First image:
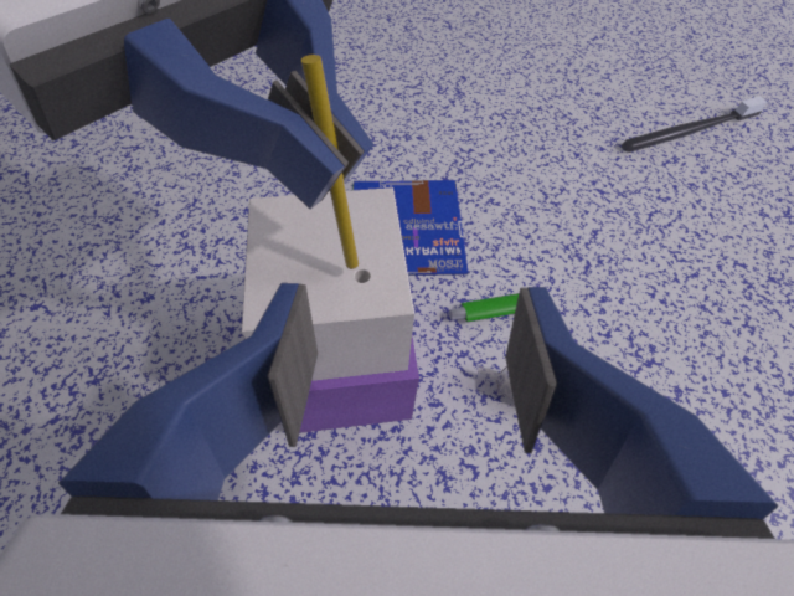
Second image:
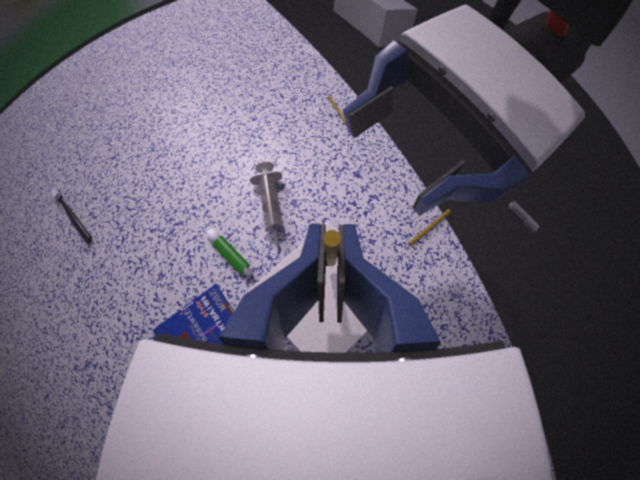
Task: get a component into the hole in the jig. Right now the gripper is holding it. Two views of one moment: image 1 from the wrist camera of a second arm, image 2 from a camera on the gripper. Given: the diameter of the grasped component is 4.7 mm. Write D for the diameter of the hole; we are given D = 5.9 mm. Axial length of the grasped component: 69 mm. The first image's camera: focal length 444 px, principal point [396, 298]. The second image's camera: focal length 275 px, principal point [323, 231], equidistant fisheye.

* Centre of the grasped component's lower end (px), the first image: [352, 264]
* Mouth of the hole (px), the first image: [362, 275]
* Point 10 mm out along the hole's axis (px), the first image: [360, 260]
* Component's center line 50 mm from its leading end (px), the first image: [326, 134]
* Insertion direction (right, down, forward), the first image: [-0.02, 0.52, 0.85]
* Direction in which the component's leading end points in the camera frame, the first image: [0.06, 0.64, 0.76]
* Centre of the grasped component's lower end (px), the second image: [331, 261]
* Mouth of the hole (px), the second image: [326, 261]
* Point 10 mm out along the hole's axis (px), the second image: [327, 256]
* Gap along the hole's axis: 7.7 mm
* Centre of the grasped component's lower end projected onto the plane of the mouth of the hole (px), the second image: [330, 265]
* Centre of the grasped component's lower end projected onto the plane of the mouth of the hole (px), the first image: [353, 276]
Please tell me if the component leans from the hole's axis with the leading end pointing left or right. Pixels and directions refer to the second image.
Right
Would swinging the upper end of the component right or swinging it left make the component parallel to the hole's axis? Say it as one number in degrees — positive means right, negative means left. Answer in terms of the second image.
4
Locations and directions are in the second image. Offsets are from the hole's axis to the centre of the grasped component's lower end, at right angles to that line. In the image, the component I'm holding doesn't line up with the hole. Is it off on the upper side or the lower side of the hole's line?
lower
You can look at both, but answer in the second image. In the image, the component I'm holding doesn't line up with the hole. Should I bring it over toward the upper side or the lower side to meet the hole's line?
upper
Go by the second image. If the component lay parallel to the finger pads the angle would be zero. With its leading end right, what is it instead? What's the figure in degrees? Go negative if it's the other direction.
0
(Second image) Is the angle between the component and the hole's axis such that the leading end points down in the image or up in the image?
Up
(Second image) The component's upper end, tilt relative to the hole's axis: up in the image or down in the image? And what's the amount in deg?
Down, 9°
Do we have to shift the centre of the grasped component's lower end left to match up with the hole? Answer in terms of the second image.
Yes
